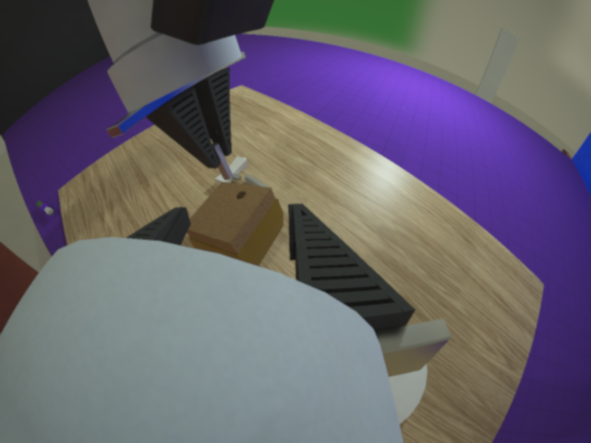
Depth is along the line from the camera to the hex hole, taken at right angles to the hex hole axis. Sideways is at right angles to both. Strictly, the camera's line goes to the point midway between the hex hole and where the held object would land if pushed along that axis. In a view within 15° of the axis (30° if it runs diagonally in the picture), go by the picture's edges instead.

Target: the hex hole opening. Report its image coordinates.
(240, 194)

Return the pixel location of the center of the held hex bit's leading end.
(228, 177)

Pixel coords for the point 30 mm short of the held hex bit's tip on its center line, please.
(212, 145)

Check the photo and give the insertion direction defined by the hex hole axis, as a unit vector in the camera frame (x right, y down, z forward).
[0.22, 0.66, 0.72]

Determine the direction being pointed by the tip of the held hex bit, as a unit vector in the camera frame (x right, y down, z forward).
[0.22, 0.66, 0.72]

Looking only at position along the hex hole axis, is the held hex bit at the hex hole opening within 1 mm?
no

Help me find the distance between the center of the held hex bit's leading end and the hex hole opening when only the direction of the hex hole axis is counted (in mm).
18.4 mm

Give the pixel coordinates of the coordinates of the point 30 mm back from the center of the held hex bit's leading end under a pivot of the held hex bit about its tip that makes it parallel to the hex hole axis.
(212, 145)

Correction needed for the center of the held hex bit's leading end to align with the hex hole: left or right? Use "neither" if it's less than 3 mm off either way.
neither

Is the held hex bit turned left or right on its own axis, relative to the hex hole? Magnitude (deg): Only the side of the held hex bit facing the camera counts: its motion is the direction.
Unclear from this view: somewhere between 26° left and 12° right. I'd look again from closer, or from another side.

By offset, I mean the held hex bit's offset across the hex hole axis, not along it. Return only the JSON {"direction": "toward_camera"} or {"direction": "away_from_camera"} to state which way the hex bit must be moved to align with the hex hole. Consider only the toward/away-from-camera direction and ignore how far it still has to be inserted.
{"direction": "toward_camera"}

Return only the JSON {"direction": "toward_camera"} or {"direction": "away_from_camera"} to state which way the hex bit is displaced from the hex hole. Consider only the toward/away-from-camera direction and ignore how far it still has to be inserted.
{"direction": "away_from_camera"}

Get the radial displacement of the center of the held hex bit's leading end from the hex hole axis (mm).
3.8 mm
